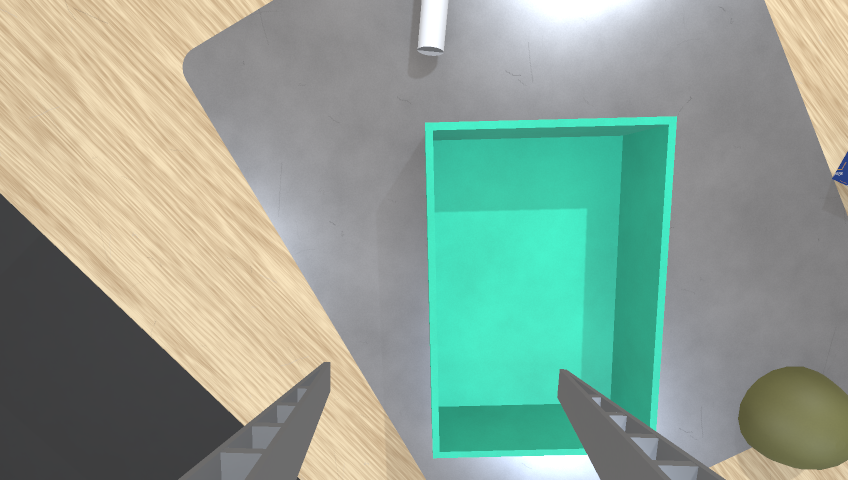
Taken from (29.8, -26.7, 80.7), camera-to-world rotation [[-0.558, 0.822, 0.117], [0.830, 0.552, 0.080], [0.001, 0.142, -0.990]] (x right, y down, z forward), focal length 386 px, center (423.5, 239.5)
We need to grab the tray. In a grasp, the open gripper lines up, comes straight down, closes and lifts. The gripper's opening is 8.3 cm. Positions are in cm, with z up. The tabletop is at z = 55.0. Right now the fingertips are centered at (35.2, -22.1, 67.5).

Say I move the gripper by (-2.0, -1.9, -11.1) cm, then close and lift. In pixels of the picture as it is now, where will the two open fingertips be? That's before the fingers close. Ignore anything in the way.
(363, 251) and (493, 255)

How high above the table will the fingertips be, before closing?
1.5 cm

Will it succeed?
Yes

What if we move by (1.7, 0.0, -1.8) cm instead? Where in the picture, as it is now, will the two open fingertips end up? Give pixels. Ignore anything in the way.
(319, 387) and (519, 393)

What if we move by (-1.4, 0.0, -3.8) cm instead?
(366, 311) and (548, 316)

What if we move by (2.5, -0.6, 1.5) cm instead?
(263, 446) and (513, 453)

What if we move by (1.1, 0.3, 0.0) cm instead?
(321, 403) and (547, 410)
